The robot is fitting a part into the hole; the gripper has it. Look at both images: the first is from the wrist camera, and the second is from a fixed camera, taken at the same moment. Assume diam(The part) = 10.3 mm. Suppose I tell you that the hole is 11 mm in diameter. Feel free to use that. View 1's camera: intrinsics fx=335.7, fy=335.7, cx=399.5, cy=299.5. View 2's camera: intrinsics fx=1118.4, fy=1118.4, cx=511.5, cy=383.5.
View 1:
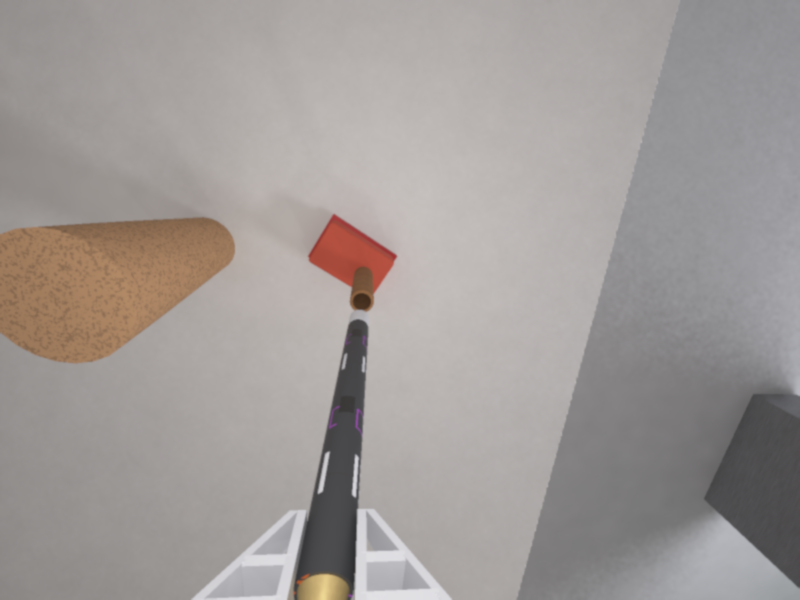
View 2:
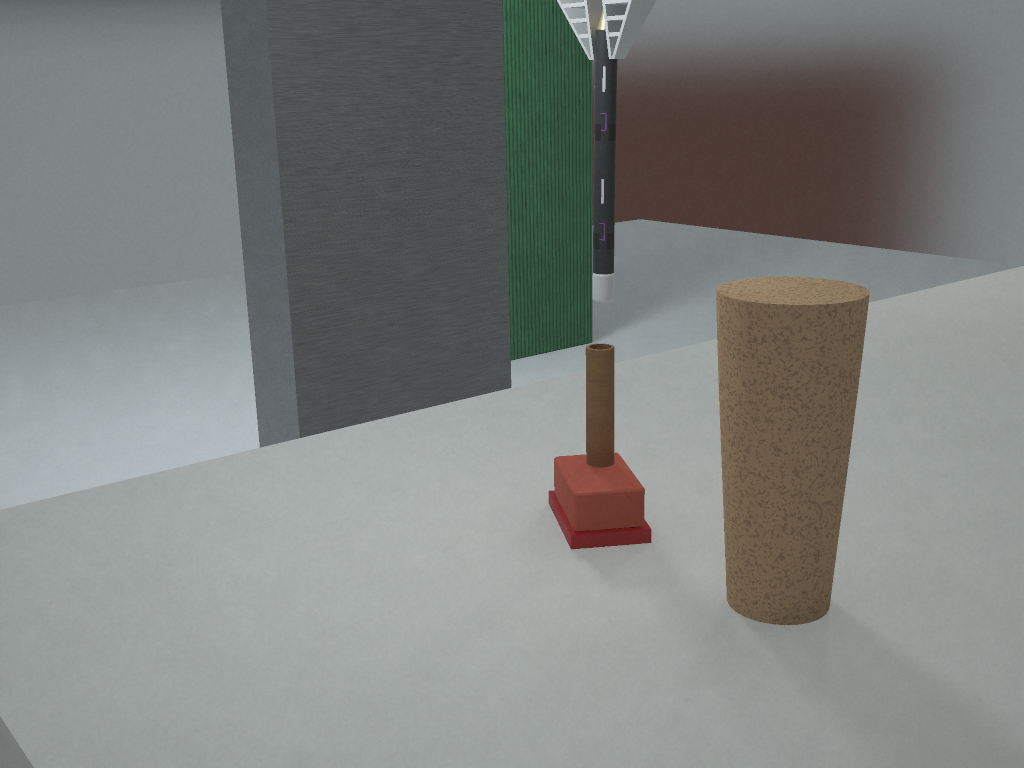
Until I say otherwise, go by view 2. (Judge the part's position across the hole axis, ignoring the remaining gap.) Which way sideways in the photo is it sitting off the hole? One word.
right
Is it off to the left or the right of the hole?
right
